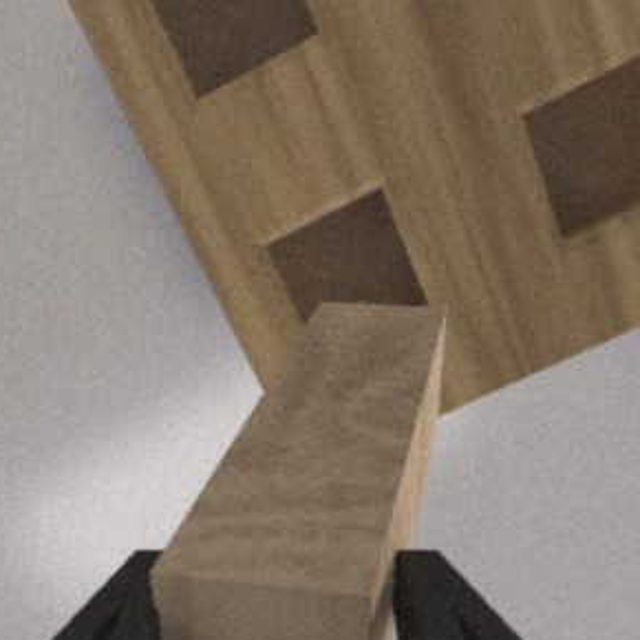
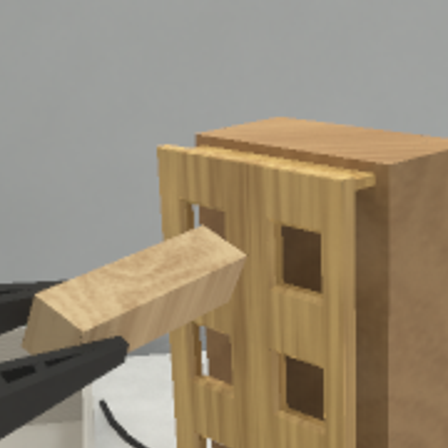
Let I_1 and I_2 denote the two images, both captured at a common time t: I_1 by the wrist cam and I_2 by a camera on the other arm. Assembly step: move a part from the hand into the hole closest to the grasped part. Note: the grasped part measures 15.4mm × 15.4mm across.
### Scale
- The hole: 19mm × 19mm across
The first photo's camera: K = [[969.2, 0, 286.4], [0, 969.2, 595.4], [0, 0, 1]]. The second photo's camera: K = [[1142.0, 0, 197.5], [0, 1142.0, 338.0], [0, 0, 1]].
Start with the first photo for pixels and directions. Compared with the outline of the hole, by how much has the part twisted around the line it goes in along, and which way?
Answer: Clockwise, 26°.
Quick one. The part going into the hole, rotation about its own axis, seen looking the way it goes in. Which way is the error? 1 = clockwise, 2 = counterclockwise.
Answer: 1
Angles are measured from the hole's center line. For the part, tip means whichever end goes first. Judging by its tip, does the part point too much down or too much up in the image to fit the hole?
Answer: up
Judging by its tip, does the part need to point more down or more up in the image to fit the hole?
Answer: down
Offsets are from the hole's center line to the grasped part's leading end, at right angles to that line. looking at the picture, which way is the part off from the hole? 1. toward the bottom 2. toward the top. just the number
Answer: 1
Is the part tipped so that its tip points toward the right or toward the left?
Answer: Its tip points toward the right.
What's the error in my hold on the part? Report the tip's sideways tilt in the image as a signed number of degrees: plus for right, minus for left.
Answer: 12°
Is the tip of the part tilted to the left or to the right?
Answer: The tip is tilted to the right.
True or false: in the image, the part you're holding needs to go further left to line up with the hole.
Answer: True
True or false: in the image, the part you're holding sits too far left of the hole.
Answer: False
